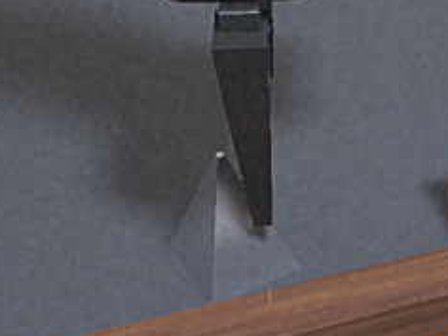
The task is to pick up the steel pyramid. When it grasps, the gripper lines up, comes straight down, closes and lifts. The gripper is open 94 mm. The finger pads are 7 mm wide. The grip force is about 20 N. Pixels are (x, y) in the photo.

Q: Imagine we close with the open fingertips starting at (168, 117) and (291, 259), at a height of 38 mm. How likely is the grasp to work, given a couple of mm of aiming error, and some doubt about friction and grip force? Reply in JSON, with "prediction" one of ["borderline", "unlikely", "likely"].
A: {"prediction": "likely"}
